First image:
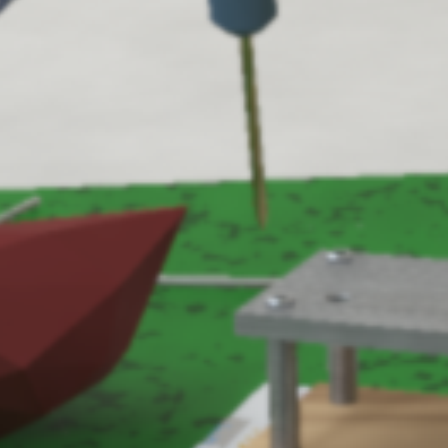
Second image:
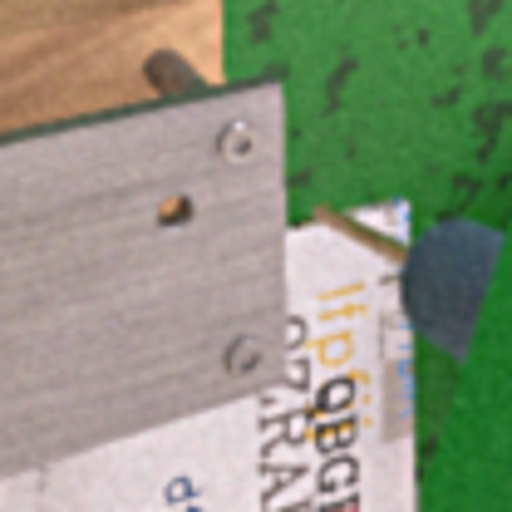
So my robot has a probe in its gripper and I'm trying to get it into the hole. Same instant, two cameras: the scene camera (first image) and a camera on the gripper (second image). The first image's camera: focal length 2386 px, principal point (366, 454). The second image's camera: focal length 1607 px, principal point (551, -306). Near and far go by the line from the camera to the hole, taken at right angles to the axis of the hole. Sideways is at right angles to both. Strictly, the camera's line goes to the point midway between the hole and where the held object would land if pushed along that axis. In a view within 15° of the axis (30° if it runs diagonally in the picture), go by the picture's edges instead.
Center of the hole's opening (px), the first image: (338, 297)
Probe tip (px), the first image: (262, 230)
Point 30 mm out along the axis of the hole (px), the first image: (333, 111)
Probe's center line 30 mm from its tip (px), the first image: (247, 59)
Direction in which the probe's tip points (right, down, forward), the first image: [0.05, 0.80, 0.59]
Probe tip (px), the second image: (314, 210)
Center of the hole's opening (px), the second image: (175, 213)
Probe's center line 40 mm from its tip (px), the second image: (465, 287)
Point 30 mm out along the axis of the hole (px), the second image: (282, 343)
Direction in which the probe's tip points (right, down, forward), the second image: [-0.45, 0.12, 0.88]
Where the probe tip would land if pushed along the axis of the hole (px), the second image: (276, 172)
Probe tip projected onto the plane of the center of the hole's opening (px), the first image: (265, 294)
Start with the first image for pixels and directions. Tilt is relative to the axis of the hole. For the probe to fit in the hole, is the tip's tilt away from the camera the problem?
Yes
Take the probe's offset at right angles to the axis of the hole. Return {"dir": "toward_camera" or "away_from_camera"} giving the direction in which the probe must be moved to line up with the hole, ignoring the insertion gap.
{"dir": "toward_camera"}
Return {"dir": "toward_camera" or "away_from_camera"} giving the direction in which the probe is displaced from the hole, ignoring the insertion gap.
{"dir": "away_from_camera"}
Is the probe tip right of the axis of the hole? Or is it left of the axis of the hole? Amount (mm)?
Left, 11.6 mm
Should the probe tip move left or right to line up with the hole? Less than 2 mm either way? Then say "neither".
Right
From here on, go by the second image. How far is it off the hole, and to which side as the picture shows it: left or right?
10.7 mm to the right
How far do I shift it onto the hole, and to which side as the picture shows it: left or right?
10.7 mm to the left
